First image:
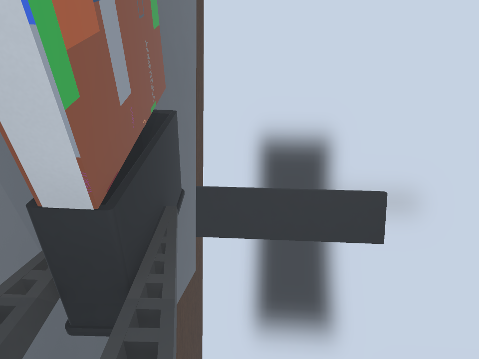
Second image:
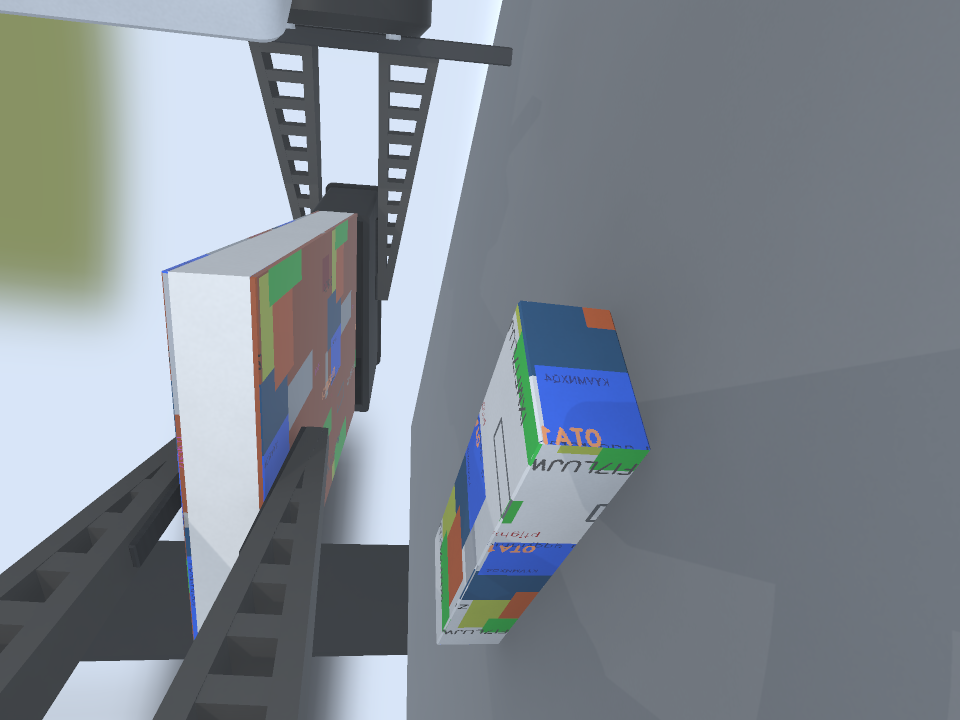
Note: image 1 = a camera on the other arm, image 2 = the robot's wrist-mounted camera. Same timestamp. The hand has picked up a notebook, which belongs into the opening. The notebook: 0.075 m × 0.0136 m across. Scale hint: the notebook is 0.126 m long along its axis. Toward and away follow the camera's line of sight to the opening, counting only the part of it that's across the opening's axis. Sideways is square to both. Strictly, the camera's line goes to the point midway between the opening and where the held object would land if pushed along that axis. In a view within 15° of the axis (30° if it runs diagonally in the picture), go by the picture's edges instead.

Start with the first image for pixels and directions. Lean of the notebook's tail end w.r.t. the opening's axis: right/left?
left
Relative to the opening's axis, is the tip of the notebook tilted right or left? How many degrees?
right, 3°
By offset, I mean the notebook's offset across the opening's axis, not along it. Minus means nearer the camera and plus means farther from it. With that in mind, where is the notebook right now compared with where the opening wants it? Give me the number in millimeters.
-4.5 mm
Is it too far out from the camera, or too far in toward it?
Too far in toward the camera, 4.5 mm.
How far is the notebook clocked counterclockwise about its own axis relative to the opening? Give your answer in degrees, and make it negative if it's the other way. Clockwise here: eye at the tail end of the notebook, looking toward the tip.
0
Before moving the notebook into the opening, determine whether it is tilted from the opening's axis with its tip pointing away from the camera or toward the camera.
away
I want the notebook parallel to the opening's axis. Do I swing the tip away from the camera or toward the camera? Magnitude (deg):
toward, 8°
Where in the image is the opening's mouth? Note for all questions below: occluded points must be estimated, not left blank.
(126,142)
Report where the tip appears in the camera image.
(121,129)
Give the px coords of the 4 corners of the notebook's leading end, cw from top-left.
(134,86), (165,88), (98,209), (38,206)
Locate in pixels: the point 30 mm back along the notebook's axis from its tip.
(100,30)
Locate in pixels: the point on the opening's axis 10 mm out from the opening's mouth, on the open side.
(122,114)
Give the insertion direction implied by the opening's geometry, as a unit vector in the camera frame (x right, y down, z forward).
[-0.05, 0.87, 0.49]
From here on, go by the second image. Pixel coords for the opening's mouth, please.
(341,320)
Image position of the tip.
(337,315)
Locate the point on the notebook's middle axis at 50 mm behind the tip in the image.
(311,357)
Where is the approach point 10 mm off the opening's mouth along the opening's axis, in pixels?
(338,330)
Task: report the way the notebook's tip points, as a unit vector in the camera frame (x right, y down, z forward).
[-0.09, -0.31, 0.95]
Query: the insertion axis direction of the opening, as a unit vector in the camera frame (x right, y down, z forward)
[-0.09, -0.45, 0.89]
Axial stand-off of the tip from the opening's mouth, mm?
6.4 mm
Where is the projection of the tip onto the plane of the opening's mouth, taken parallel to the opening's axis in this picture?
(339,309)
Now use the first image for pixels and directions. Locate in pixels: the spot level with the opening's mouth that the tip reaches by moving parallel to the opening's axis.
(124,147)
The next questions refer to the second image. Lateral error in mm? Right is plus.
-2.1 mm
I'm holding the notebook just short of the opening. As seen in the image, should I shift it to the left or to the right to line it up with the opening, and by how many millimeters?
To the right, 2.1 mm
